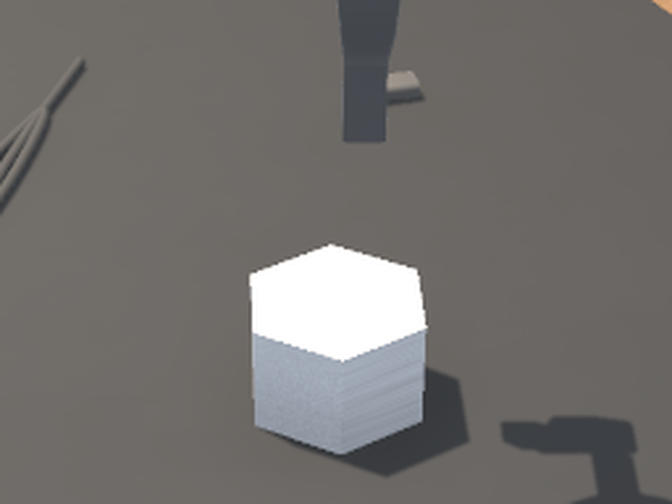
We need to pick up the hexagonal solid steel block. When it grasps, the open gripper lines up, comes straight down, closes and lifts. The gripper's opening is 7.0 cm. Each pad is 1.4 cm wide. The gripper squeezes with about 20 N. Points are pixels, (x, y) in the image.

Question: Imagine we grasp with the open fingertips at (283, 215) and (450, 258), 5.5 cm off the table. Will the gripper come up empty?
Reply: Yes
